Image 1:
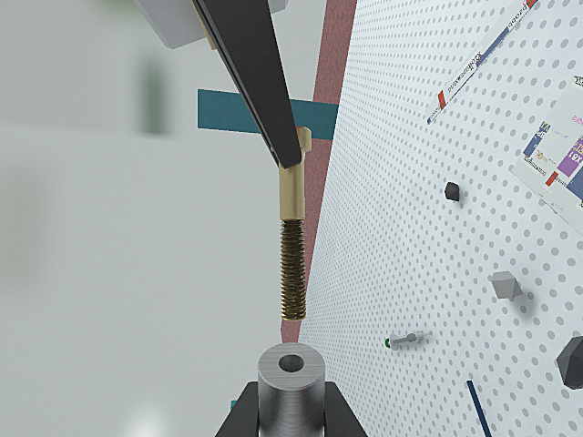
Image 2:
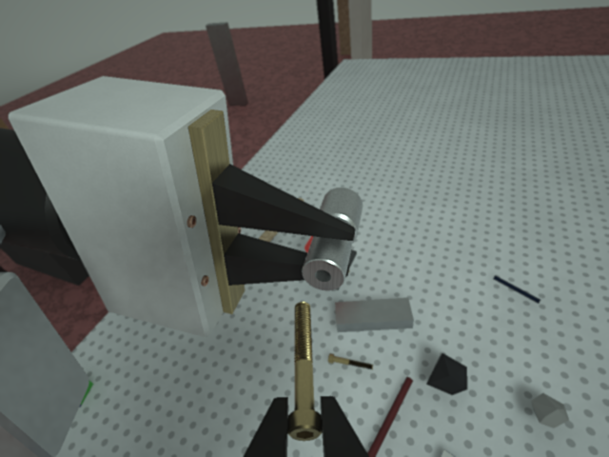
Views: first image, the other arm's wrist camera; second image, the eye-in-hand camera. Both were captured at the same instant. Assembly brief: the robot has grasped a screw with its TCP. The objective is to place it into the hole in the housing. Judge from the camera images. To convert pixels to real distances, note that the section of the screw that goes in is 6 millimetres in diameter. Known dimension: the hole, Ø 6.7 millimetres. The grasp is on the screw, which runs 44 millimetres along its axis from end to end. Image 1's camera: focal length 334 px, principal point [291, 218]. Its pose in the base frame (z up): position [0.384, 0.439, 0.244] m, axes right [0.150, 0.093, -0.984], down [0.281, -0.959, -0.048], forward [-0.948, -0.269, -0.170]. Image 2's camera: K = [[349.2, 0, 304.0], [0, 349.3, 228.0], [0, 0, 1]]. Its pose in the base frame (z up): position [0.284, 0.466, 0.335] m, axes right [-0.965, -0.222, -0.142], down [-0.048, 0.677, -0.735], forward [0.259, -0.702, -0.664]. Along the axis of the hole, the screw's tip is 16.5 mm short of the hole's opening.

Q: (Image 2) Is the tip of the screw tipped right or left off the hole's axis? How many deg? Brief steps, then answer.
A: Tip at [302, 306]
30 mm back along its center line: [304, 385]
If it were straight, that would be at [278, 383]
The difference has a component of 25.0 px right
At about 3.34 px/mm, that's 25.0 / 3.34 = 7.5 mm
Its back end leans asin(7.5 / 30) = 14° that way, so its tip points left
Final answer: Left, 14°
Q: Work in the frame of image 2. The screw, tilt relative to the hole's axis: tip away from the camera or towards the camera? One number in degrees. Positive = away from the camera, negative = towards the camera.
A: +3
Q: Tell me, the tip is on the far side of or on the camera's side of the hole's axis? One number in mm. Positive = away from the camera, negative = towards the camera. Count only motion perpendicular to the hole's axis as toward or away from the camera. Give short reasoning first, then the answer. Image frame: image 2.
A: Image 2: tip at [302, 306], hole at [323, 276]
Image 1: tip at [293, 317], hole at [291, 363]
Let g be the gap along the axis, d the offset away from image 2's camera, and s the offset to the right in image 2
s ≈ -4.3 mm
In image 2 it looks 12.7 mm out along the axis: 0.73 g + 0.68 d + 0.01 s = 12.7
In image 1 it looks 0.5 mm across the axis (right is positive): 0.99 d + 0.15 s = 0.5
Solving: g = 16.4 mm, d = 1.2 mm
Final answer: +1.2
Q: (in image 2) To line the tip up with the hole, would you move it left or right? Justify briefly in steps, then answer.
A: Tip at [302, 306], hole at [323, 276]
Gap along the axis ≈ 16.5 mm
Pushed straight in, it lands at [312, 274]
Its miss has a component of 10.7 px left
Scale that way ≈ 2.5 px/mm
Offset = 10.7 / 2.5 = 4.3 mm
Final answer: Right
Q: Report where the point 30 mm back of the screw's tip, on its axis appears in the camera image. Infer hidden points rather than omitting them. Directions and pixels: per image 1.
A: [291, 188]
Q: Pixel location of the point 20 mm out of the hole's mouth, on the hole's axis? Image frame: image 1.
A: [291, 294]
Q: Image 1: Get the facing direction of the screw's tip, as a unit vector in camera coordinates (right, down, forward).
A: [0.01, 1.00, 0.03]
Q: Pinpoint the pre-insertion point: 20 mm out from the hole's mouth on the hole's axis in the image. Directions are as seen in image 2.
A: [312, 315]
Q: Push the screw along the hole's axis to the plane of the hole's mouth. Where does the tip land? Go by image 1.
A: [293, 375]
